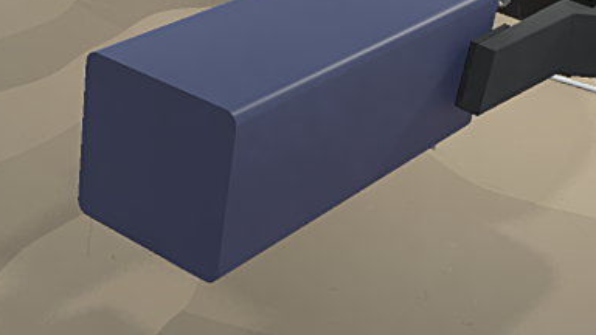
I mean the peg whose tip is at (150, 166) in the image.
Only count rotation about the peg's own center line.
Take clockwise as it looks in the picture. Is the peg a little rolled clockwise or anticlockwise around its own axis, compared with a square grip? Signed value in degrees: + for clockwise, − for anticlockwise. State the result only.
-2

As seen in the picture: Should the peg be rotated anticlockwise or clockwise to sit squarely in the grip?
Clockwise
